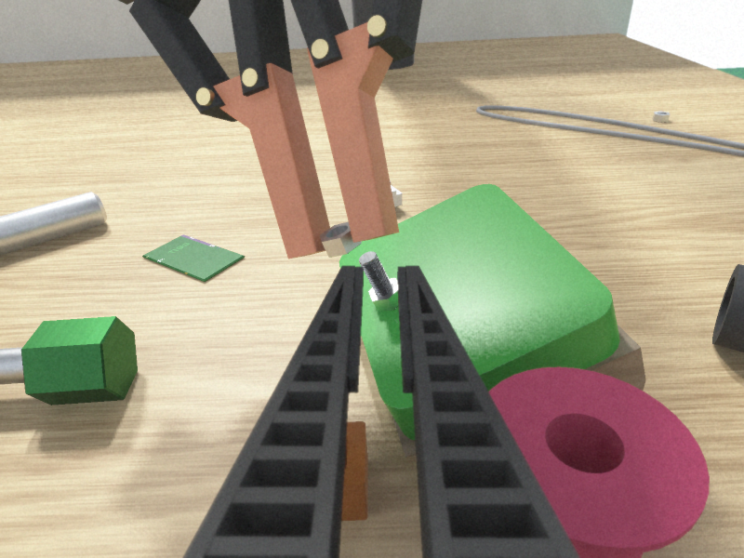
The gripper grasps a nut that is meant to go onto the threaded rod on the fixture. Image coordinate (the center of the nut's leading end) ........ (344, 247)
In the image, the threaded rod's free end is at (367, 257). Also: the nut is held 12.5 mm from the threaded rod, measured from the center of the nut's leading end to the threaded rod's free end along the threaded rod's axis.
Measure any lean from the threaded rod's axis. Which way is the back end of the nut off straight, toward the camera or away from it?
Away from the camera, by 8°.

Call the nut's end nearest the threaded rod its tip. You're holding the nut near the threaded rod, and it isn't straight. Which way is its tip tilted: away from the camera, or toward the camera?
toward

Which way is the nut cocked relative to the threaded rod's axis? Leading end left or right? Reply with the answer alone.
Left

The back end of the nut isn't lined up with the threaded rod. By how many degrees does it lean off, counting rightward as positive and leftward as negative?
+4°

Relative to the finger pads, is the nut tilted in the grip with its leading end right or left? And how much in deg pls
0°

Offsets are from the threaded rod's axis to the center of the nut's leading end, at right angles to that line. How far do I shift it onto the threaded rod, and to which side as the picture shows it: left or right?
4.5 mm to the right

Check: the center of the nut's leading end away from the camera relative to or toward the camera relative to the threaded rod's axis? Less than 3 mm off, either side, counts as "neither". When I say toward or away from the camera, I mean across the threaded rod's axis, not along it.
Toward

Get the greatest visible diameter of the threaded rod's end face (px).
19 px

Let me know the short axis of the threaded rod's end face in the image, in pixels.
10 px

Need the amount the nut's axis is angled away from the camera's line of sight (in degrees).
68°

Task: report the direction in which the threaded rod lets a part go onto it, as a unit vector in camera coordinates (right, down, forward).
[0.39, 0.73, 0.56]

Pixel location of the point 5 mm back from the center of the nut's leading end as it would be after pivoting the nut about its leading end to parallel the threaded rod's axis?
(336, 233)

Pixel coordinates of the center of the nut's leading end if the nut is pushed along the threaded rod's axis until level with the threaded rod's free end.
(362, 281)
